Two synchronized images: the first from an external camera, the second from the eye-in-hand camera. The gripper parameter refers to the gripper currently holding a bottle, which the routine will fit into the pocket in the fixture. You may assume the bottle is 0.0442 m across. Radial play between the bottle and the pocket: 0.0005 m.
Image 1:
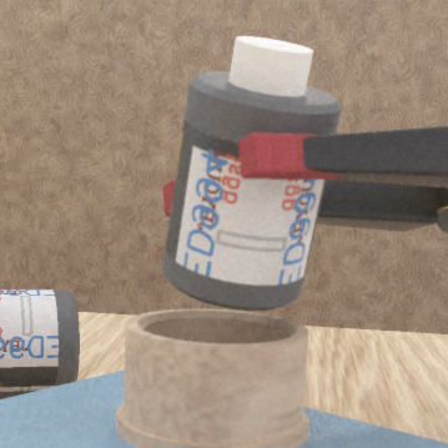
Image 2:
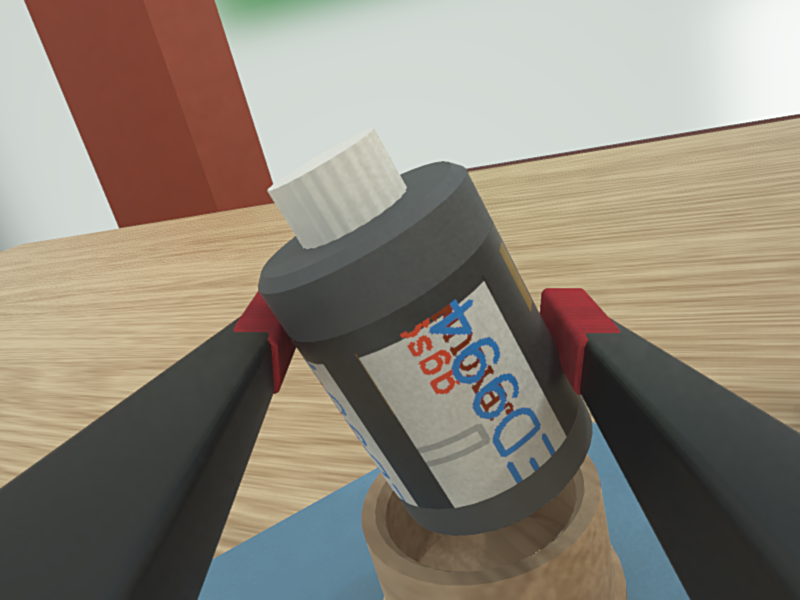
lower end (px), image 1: (231, 283)
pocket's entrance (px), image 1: (217, 325)
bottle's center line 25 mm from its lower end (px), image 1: (245, 207)
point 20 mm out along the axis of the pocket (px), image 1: (220, 261)
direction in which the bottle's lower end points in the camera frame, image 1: [-0.16, 0.90, 0.40]
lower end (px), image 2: (497, 459)
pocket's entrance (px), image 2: (476, 490)
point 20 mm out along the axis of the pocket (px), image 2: (458, 418)
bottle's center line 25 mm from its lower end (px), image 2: (444, 369)
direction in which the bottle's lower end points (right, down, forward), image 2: [0.48, 0.81, 0.32]
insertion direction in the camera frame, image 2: [0.24, 0.91, 0.34]
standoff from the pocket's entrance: 12.1 mm
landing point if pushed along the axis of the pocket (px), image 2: (507, 503)
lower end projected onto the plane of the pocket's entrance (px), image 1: (229, 321)
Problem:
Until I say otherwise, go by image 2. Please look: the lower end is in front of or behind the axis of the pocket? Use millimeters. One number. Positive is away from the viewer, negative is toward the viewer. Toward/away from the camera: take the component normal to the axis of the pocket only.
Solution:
-6.9
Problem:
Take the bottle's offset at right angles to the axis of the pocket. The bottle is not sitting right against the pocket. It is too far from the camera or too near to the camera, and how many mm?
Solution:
Too near to the camera, by 6.9 mm.
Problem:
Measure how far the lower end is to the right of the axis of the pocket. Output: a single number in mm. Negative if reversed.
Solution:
+6.2
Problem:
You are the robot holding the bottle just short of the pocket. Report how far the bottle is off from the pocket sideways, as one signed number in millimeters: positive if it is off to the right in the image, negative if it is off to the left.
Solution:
+6.2 mm
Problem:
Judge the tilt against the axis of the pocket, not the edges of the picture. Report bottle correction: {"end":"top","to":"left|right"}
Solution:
{"end":"top","to":"right"}
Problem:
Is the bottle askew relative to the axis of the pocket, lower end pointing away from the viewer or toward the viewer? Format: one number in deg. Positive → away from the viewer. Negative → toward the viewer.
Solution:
+0.9
